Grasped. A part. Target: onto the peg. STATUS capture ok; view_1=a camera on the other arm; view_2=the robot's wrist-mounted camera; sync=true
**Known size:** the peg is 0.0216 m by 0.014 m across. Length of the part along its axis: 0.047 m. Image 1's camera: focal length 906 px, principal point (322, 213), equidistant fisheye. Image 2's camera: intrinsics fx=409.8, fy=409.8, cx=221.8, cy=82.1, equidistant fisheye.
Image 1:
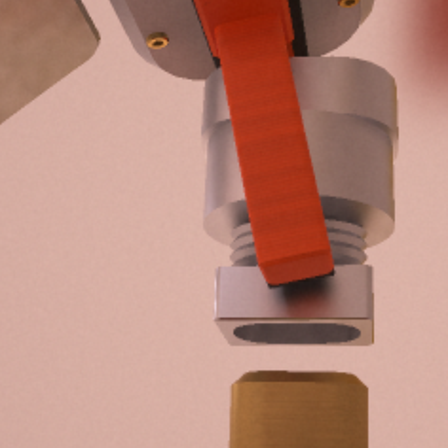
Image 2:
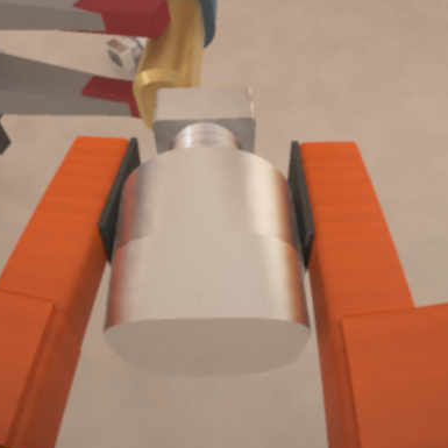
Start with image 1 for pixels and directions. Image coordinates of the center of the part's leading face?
(297, 333)

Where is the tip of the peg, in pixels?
(299, 376)

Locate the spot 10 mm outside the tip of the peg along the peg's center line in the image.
(300, 314)

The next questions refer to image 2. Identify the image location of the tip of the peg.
(164, 110)

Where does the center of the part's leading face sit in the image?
(206, 133)

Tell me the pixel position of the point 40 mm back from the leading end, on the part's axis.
(208, 315)

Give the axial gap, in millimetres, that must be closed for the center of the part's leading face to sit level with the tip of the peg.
9.0 mm

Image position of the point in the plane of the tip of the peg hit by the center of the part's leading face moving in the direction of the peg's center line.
(208, 105)

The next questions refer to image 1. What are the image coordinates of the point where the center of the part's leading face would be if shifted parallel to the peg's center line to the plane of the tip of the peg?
(296, 385)

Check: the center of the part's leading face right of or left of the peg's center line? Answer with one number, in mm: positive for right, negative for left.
-0.6

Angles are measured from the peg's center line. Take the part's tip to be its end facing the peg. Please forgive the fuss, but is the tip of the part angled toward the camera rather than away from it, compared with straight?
Yes

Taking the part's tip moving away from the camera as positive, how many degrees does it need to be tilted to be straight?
3°

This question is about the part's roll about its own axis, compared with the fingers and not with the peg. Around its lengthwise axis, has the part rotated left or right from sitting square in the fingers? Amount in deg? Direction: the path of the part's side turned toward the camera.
0°

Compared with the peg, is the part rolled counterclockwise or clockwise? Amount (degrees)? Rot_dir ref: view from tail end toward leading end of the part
clockwise, 5°

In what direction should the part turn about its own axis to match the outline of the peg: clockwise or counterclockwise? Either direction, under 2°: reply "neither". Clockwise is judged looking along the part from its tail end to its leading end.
counterclockwise

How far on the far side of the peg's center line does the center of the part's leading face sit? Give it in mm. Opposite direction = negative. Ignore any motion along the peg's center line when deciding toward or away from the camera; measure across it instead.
10.4
